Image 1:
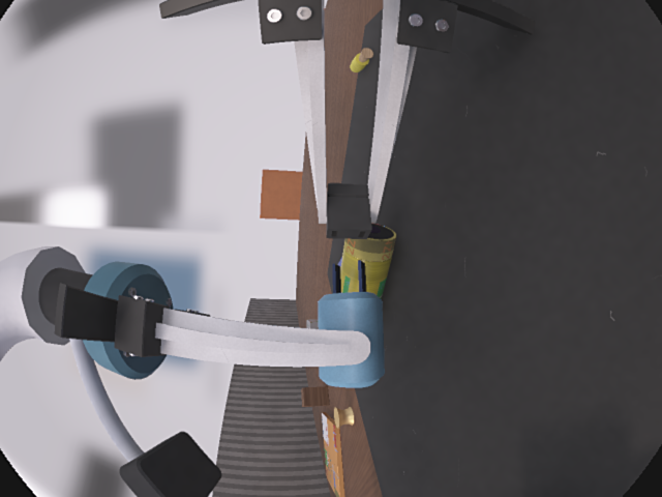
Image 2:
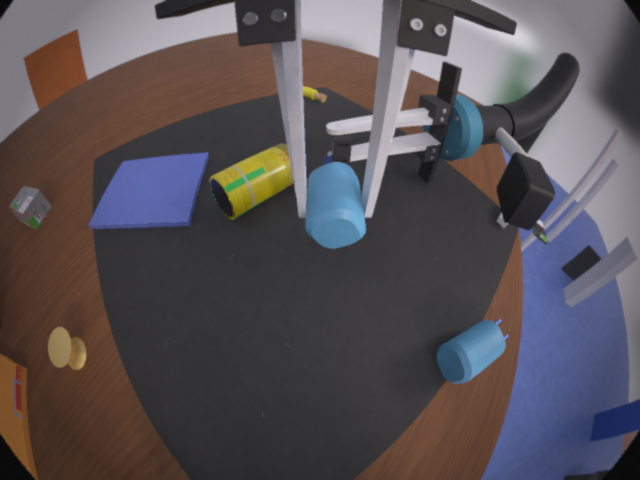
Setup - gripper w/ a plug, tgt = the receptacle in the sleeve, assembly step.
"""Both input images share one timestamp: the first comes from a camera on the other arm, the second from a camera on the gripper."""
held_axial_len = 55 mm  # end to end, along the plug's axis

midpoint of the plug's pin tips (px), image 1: x=348, y=263
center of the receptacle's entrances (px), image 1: x=348, y=234
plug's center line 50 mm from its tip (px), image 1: x=352, y=370
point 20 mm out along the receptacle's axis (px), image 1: x=349, y=276
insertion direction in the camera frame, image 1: [0.00, -0.93, 0.37]
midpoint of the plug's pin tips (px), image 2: x=333, y=164
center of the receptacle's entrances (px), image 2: x=342, y=153
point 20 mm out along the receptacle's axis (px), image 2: x=345, y=170
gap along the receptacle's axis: 12 mm
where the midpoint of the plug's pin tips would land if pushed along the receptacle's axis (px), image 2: x=332, y=154
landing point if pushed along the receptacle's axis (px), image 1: x=348, y=239
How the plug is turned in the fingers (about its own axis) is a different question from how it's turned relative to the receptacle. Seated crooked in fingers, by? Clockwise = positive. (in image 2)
-30°
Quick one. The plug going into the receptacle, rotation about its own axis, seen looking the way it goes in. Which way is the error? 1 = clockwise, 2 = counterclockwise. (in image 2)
2
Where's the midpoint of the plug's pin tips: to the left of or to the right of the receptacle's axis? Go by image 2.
left
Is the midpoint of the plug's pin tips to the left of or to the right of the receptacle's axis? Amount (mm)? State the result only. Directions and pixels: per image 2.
left, 7 mm
